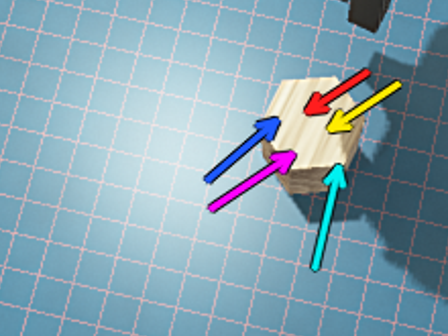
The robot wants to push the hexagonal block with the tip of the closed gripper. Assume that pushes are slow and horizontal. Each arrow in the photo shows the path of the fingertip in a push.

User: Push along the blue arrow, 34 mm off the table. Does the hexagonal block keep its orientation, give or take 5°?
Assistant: No
